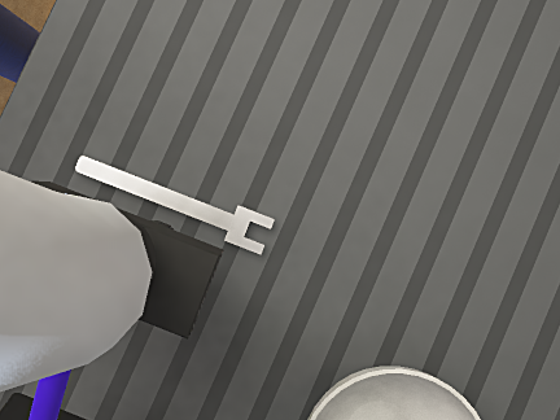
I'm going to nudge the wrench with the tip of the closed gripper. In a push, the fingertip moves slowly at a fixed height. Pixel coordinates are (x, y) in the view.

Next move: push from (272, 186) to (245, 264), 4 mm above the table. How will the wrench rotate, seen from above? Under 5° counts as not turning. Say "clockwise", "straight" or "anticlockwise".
clockwise
